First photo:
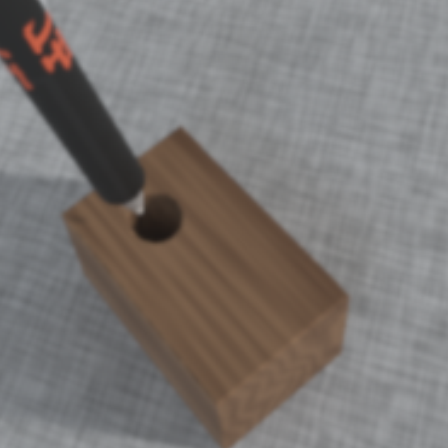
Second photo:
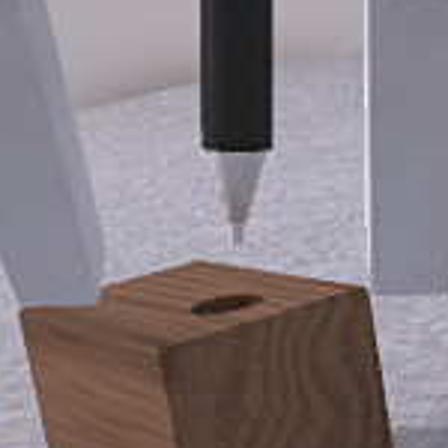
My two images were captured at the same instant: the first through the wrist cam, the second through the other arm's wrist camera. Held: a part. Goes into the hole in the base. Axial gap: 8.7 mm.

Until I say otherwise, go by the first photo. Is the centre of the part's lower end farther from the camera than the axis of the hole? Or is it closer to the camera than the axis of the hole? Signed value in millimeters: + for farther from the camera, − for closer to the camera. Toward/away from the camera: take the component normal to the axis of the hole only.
-2.0
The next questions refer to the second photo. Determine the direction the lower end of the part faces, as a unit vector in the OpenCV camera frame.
[-0.01, 0.97, 0.22]
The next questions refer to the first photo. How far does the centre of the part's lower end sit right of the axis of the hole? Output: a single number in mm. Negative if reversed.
-3.1
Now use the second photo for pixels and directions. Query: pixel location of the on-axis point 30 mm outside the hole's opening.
(194, 117)
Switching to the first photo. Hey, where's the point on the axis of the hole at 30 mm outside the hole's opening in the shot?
(141, 155)
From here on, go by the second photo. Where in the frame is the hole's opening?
(228, 302)
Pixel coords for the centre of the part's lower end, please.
(237, 244)
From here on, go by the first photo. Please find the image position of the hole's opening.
(155, 217)
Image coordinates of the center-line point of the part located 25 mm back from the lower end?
(107, 161)
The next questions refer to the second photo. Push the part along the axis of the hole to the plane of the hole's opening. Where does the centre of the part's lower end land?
(246, 296)
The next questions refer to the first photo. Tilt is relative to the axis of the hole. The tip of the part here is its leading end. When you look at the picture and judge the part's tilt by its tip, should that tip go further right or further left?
The tip should go further left.
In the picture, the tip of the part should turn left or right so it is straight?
left
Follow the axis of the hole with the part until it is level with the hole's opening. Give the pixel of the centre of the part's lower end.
(144, 227)
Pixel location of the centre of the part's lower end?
(140, 211)
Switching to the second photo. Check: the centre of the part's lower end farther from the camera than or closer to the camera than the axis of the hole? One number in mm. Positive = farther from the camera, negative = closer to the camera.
2.1
